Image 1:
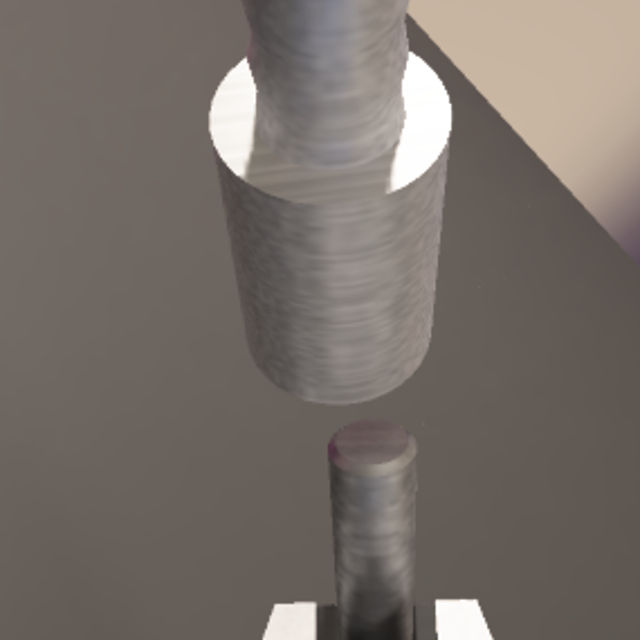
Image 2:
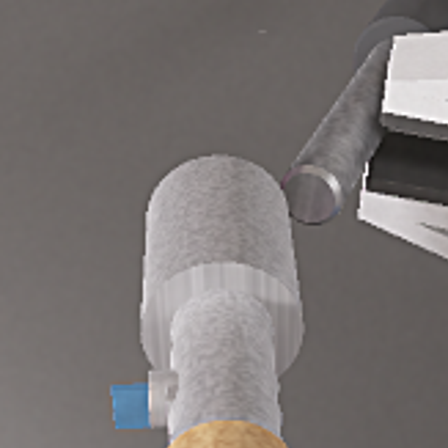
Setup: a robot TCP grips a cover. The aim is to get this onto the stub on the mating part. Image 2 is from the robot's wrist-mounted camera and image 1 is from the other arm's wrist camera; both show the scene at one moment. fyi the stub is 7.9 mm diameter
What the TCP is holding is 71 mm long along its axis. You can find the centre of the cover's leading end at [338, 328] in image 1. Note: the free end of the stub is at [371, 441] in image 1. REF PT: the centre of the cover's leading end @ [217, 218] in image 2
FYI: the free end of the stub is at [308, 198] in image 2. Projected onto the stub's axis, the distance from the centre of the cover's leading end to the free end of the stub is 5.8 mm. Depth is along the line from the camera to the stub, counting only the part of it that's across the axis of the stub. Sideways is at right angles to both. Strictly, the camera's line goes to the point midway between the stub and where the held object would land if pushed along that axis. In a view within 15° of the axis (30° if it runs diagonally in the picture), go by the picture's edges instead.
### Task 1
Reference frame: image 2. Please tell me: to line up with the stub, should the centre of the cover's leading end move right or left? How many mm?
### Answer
right, 7.5 mm

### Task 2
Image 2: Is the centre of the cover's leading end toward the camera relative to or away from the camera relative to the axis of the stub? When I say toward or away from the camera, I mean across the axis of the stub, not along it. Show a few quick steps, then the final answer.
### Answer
Image 2: leading end at [217, 218], stub at [308, 198]
Image 1: leading end at [338, 328], stub at [371, 441]
Let g be the gap along the axis, d the offset away from image 2's camera, and s the offset to the right in image 2
s ≈ -7.5 mm
In image 2 it looks 7.9 mm out along the axis: 0.49 g + 0.87 d + 0.04 s = 7.9
In image 1 it looks 10.3 mm out along the axis: 0.78 g + 0.24 d - 0.58 s = 10.3
Solving: g = 5.7 mm, d = 6.2 mm
Final answer: away

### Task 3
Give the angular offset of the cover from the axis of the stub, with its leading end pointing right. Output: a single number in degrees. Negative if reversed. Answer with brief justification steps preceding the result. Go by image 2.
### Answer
Leading end at [217, 218]
30 mm back along its center line: [223, 364]
If it were straight, that would be at [120, 348]
The difference has a component of 93.7 px right
At about 9.93 px/mm, that's 93.7 / 9.93 = 9.4 mm
Its back end leans asin(9.4 / 30) = 18° that way, so its leading end points left
Final answer: -18
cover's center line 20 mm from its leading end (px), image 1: [332, 160]
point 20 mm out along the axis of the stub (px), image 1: [367, 231]
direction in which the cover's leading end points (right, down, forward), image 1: [0.01, 0.45, 0.89]
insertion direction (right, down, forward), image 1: [0.03, 0.73, 0.68]
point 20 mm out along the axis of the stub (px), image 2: [258, 276]
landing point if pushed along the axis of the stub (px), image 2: [233, 198]
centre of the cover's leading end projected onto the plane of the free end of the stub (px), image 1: [341, 380]
